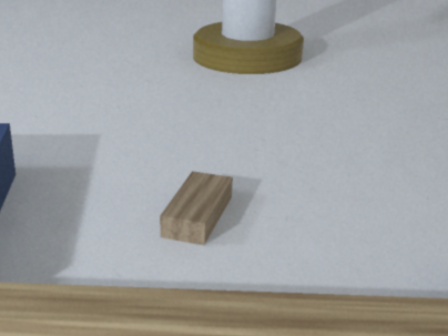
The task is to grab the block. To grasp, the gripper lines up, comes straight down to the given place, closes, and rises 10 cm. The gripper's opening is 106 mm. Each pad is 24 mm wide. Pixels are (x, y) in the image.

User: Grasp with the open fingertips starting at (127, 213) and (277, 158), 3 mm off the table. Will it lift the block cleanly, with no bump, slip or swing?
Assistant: No
